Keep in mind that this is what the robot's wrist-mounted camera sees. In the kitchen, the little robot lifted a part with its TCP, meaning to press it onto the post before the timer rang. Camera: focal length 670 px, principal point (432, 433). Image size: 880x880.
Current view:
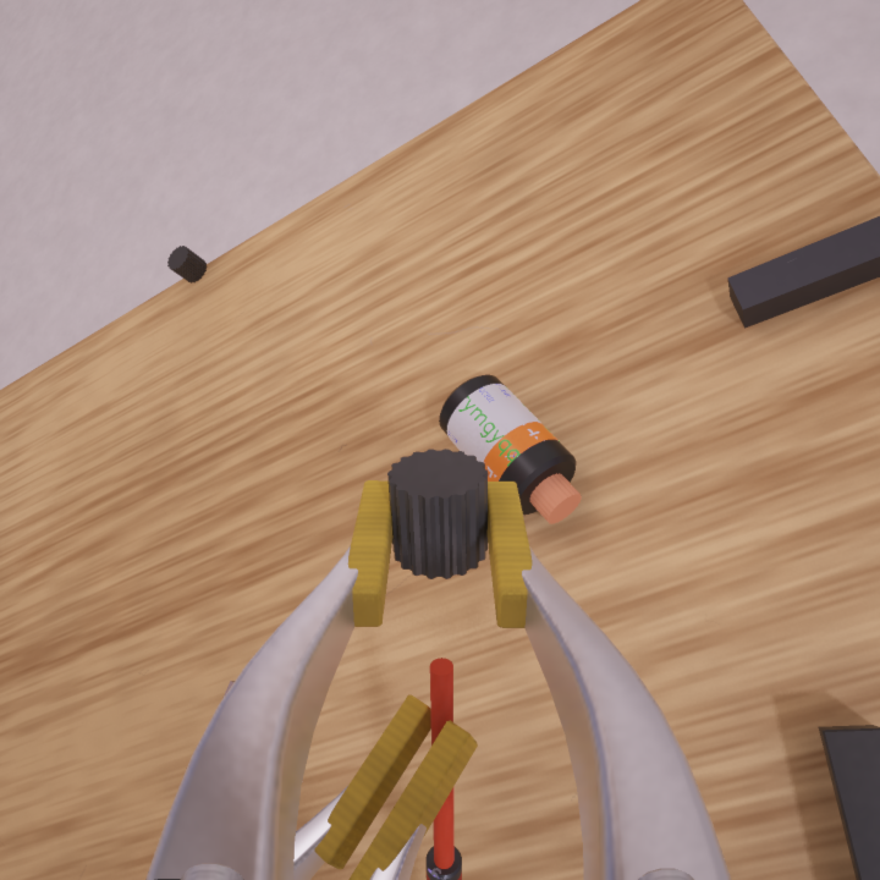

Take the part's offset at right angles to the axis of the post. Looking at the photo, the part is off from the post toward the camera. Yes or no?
No
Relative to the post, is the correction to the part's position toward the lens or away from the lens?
Toward the lens
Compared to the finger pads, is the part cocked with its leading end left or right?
Right
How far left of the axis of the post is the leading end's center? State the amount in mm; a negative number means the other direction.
0
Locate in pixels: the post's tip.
(441, 666)
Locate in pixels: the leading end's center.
(440, 549)
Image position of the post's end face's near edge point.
(441, 675)
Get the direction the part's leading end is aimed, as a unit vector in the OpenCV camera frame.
[0.03, 0.89, 0.45]
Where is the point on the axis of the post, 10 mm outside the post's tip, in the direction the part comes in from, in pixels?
(441, 630)
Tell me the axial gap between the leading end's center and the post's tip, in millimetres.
30 mm
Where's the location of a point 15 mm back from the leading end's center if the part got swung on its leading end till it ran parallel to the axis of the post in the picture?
(439, 483)
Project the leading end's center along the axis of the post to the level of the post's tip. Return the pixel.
(441, 662)
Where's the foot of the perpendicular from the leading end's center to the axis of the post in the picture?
(440, 552)
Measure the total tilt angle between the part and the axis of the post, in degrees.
1°
